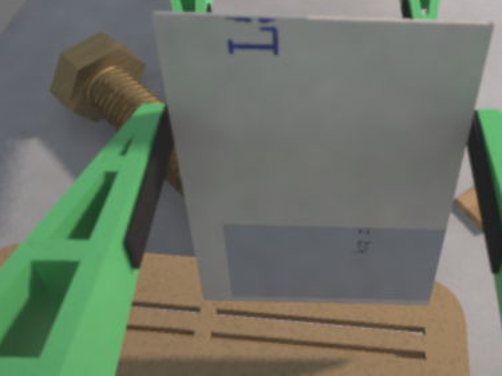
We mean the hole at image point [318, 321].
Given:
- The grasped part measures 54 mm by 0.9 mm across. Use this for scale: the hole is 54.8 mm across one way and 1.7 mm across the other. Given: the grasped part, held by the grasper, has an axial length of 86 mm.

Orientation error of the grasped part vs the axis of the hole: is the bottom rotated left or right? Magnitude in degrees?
Left, 1.2°
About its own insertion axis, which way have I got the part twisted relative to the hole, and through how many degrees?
Counterclockwise, through 4.4 degrees.
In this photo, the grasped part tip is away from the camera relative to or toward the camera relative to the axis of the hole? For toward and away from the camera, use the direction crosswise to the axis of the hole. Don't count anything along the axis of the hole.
Toward
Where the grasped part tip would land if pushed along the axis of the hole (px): (316, 332)
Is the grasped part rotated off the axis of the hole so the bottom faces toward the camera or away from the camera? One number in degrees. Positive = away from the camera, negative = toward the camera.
-2.2
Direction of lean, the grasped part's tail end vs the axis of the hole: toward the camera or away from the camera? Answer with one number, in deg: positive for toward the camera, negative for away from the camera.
-2.2
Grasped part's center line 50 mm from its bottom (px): (320, 166)
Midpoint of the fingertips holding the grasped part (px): (321, 120)
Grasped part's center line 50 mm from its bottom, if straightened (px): (314, 174)
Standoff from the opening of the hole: 17 mm
